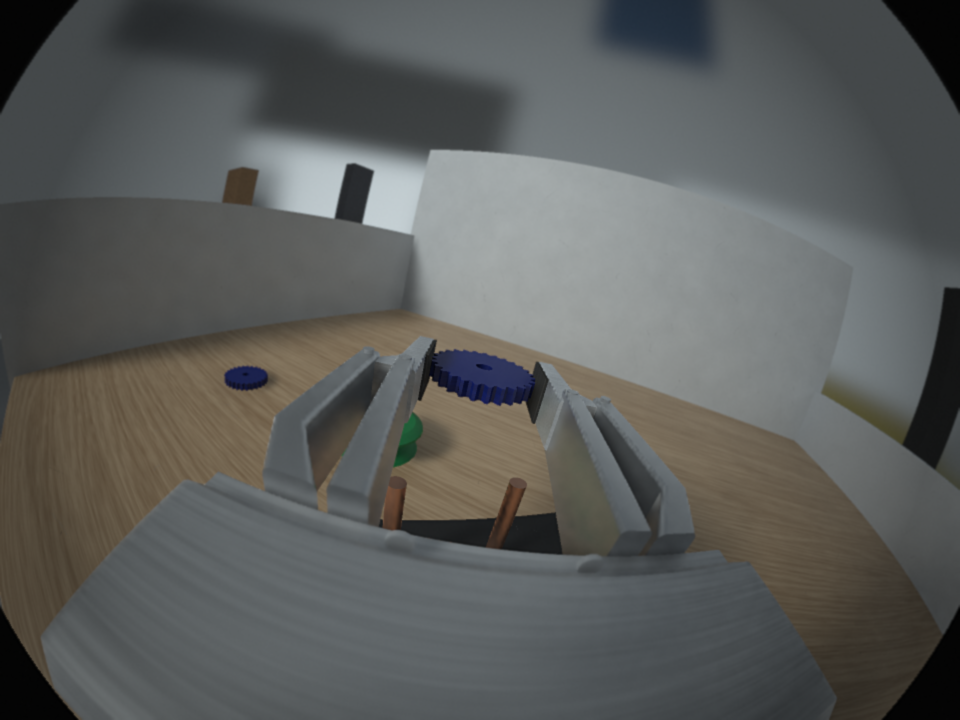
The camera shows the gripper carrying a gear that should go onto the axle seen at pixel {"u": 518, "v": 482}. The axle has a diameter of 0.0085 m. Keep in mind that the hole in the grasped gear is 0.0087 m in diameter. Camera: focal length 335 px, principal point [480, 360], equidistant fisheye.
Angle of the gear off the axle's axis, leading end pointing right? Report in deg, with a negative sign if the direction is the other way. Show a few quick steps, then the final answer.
Leading end at [480, 381]
10 mm back along its center line: [485, 363]
If it were straight, that would be at [485, 363]
The difference has a component of 0.0 px left
At about 2.0 px/mm, that's 0.0 / 2.0 = 0.0 mm
Its top leans asin(0.0 / 10) = 0° that way
Final answer: 0
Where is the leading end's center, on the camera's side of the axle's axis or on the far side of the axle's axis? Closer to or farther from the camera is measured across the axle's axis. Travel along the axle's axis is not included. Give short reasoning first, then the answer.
Leading end at [480, 381], axle at [518, 482]
Gap along the axis ≈ 32.4 mm
Pushed straight on, it lands at [467, 435]
Its miss has a component of 31.6 px away from the camera
Scale that way ≈ 1.05 px/mm
Offset = 31.6 / 1.05 = 30.1 mm
Final answer: Far side
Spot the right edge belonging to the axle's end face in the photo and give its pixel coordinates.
[527, 485]
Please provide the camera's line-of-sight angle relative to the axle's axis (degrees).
55
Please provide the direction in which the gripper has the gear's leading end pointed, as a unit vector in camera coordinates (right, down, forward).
[-0.22, 0.93, 0.28]
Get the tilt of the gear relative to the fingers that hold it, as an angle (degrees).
90
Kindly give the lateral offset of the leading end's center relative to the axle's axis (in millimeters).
43.2
